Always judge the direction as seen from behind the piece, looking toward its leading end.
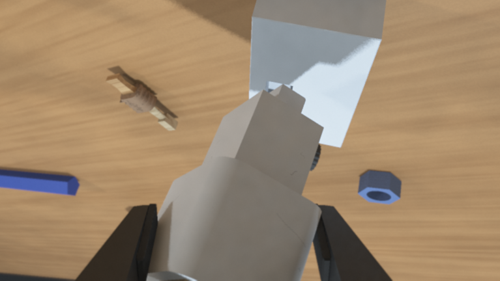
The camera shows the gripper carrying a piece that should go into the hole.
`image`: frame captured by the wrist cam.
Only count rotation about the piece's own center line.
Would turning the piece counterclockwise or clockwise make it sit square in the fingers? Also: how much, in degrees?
Counterclockwise, 28 degrees
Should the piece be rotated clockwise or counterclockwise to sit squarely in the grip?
Counterclockwise
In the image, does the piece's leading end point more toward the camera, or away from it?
Away
